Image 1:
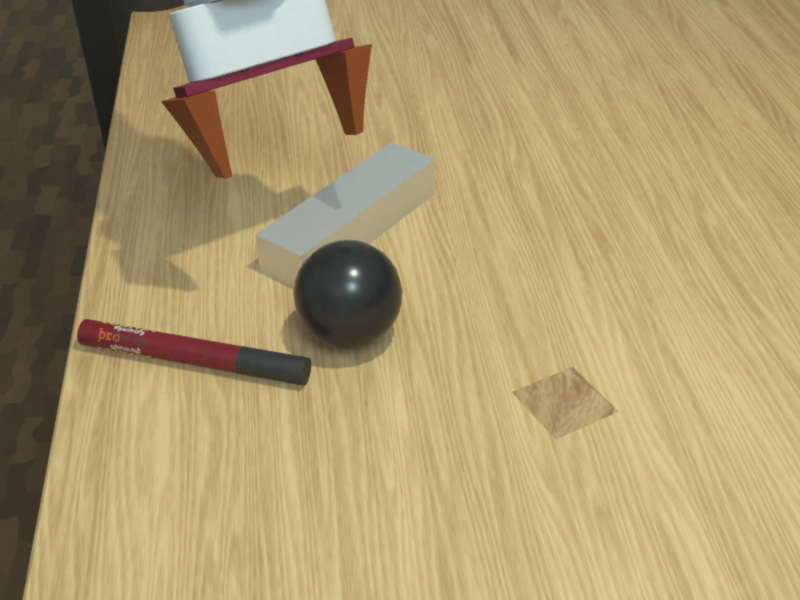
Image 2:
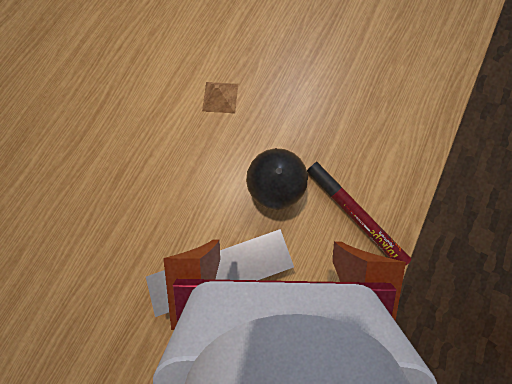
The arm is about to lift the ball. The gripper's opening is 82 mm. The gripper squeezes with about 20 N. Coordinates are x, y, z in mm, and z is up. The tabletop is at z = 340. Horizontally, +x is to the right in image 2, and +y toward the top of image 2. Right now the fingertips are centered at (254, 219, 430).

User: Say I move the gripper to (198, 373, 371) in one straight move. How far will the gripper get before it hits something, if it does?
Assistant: About 79 mm

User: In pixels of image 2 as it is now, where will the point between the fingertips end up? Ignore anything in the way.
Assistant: (220, 104)

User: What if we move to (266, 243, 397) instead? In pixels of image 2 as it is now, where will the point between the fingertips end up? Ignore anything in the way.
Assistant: (287, 220)

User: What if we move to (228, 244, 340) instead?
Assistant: (248, 222)

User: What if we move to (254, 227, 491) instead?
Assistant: (283, 240)

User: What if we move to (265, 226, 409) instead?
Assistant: (287, 240)
